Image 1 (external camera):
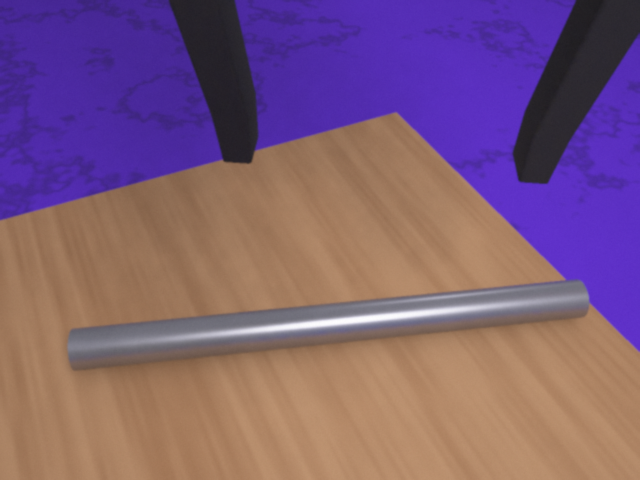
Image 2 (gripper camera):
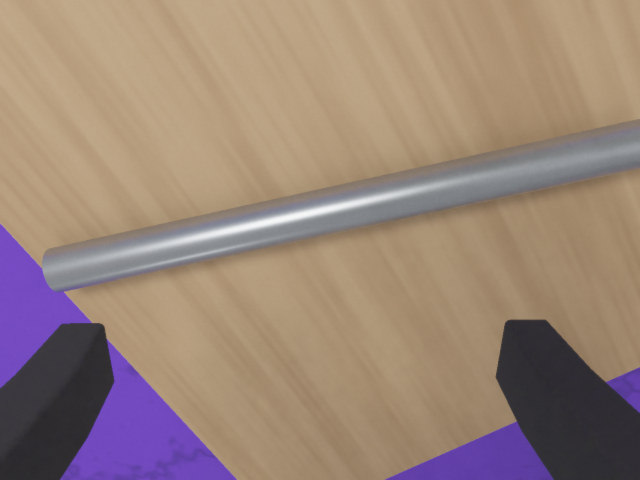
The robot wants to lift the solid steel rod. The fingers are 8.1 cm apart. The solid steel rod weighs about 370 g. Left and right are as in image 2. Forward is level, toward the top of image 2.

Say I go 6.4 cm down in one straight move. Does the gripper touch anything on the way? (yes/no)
no
